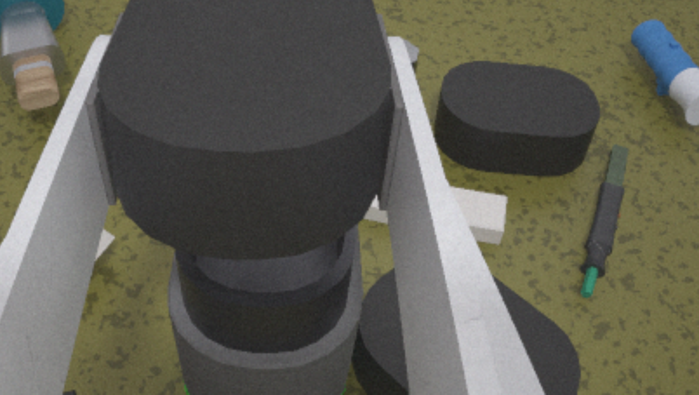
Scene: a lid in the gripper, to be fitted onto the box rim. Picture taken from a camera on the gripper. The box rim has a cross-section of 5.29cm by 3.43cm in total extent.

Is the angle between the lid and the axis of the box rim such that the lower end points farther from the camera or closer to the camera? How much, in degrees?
closer, 4°
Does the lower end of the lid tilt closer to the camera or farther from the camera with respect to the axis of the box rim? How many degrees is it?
closer, 4°
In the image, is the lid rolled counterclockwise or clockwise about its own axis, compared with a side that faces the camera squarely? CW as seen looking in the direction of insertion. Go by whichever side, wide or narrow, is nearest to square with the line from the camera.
clockwise
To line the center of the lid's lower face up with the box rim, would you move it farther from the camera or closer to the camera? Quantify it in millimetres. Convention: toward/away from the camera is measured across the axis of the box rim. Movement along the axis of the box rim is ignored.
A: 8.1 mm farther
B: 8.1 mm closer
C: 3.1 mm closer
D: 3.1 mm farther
A
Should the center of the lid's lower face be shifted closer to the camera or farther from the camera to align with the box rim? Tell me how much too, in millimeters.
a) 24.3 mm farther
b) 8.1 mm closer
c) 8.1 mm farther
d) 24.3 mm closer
c
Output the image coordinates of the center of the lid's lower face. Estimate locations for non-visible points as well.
(249, 126)
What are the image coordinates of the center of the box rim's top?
(267, 197)
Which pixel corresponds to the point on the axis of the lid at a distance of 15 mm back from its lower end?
(248, 49)
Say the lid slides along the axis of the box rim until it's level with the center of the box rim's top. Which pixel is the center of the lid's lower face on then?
(252, 228)
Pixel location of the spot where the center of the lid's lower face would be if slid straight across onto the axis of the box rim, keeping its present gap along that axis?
(266, 96)
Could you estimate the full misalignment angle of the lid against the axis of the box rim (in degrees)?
4°
